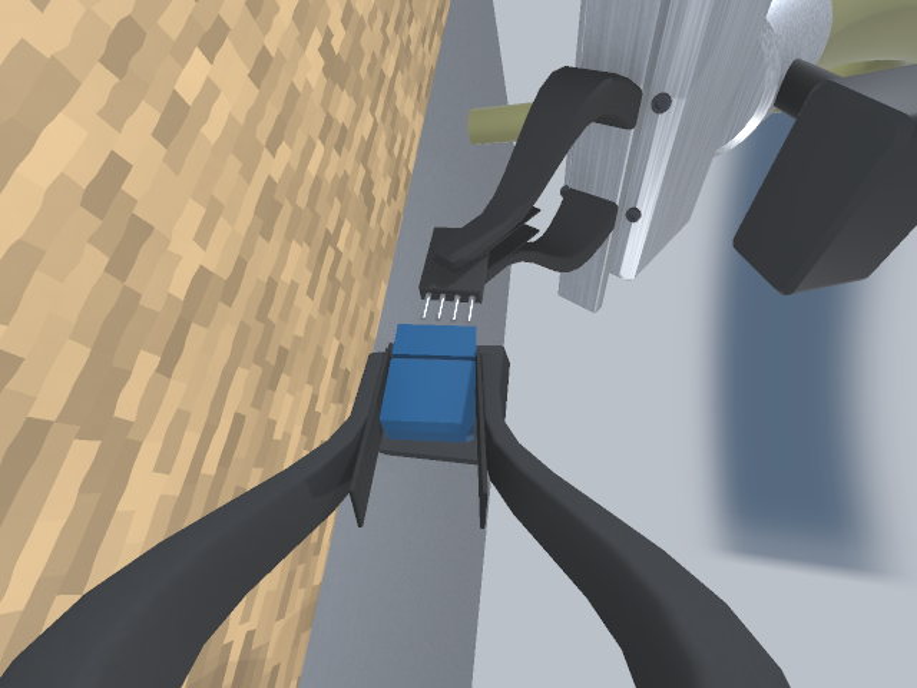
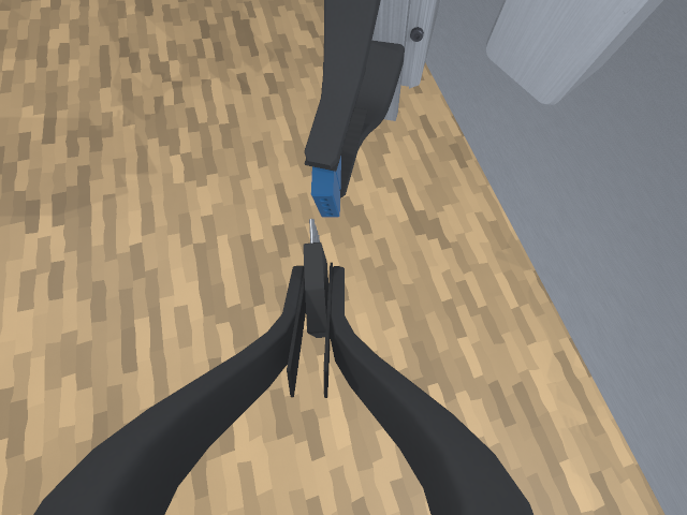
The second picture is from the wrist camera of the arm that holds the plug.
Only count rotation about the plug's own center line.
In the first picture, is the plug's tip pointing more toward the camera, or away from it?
Toward
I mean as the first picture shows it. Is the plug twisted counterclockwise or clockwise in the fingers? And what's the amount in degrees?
Clockwise, 4°
